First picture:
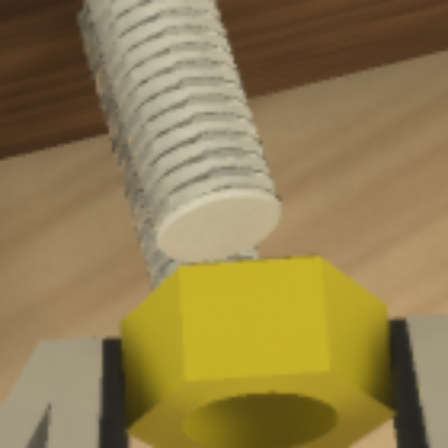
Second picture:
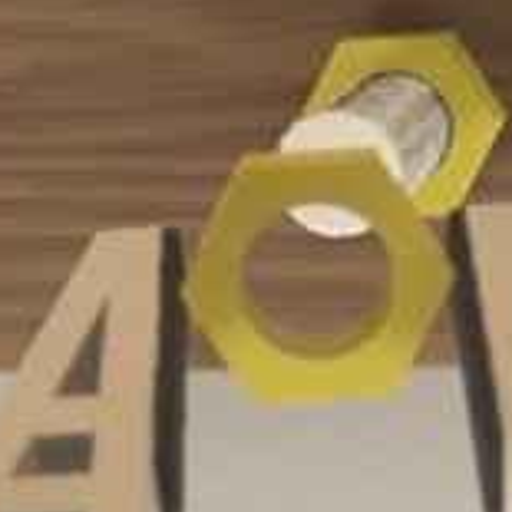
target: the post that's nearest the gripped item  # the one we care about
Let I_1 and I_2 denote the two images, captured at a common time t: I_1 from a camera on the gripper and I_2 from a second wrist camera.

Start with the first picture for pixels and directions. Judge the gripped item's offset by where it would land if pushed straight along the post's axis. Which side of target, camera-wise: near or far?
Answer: Near.
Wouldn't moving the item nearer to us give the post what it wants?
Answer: No
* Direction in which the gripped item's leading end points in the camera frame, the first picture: [-0.05, -0.90, 0.43]
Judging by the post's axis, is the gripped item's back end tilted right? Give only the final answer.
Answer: No
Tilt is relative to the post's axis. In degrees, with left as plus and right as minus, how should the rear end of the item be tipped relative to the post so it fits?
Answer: -12°
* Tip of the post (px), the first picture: (220, 230)
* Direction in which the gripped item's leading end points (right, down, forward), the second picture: [0.01, -0.14, 0.99]
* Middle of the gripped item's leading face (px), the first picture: (253, 309)
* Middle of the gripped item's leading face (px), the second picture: (315, 262)
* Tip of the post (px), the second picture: (336, 172)
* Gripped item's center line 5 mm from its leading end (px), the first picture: (257, 375)
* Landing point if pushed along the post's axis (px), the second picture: (339, 239)
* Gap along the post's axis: 9 mm
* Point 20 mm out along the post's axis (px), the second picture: (280, 214)
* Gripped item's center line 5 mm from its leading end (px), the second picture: (316, 274)
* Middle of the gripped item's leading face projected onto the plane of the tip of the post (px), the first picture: (218, 195)
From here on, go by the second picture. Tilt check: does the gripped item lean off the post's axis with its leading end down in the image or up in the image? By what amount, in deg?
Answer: Down, 1 deg
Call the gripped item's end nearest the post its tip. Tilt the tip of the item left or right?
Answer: Right
